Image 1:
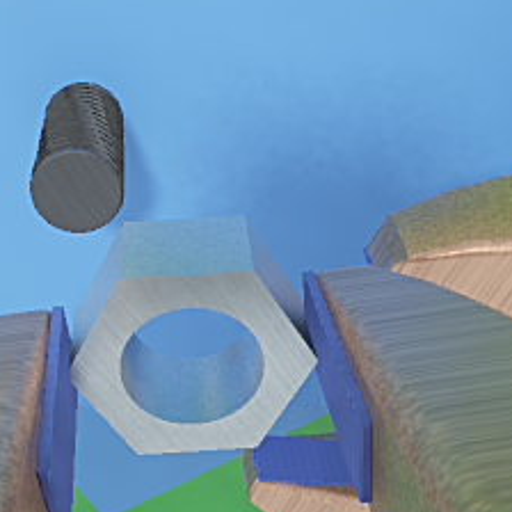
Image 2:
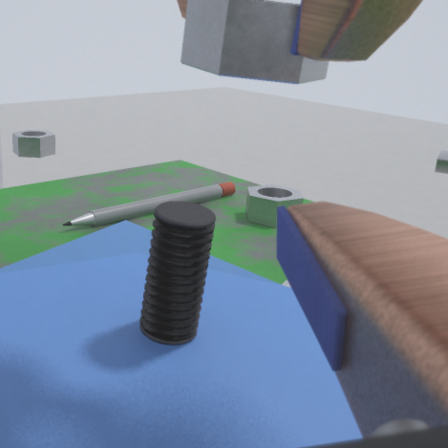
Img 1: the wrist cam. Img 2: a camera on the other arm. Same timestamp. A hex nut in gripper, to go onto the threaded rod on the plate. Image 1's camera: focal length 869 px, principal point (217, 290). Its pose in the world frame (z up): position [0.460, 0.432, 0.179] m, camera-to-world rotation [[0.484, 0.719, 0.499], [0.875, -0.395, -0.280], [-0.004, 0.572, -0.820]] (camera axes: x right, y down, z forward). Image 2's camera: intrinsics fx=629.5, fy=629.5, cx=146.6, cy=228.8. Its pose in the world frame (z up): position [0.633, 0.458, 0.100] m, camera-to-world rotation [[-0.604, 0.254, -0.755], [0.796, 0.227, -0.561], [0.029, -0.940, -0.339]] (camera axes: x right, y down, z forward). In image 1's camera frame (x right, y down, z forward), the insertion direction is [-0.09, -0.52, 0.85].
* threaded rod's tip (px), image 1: (77, 193)
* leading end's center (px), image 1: (189, 305)
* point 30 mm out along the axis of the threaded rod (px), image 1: (67, 287)
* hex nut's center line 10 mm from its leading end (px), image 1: (191, 350)
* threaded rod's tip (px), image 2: (185, 211)
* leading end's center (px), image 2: (252, 71)
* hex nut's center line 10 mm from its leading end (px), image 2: (260, 19)
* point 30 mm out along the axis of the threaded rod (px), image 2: (204, 91)
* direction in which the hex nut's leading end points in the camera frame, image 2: [-0.10, 0.93, 0.37]
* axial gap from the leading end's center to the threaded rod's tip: 37.8 mm
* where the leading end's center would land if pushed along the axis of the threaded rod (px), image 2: (222, 239)
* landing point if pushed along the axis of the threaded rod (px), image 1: (174, 183)

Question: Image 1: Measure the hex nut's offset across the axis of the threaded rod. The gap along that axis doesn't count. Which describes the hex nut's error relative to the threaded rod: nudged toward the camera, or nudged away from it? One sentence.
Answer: It's nudged toward the camera.

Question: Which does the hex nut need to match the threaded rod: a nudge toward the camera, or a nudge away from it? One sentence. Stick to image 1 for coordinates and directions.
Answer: It needs a nudge away from the camera.

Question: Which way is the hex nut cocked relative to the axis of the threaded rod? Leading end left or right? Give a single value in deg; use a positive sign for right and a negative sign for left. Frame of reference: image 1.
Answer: 2

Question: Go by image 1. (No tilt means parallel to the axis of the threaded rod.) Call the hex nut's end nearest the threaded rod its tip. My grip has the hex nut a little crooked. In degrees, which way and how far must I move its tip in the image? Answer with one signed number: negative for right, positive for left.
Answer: 2°

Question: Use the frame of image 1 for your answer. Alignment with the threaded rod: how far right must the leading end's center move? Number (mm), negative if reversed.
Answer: -16.2

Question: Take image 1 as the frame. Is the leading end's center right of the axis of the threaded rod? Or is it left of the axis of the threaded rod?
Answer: right

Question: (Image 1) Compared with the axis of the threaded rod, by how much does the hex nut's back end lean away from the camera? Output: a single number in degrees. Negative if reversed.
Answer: 0

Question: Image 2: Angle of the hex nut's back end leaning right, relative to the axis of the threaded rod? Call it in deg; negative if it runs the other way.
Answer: -1
